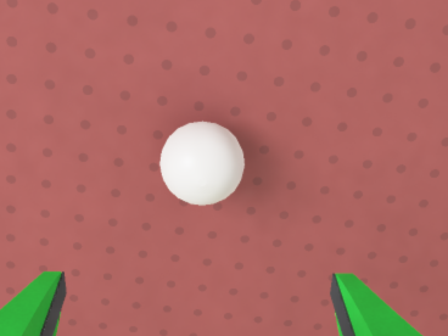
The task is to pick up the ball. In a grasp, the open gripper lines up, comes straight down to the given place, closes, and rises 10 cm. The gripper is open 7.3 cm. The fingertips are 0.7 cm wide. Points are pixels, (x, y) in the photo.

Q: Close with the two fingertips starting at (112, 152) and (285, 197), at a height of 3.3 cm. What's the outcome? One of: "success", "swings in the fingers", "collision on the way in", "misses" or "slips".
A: slips
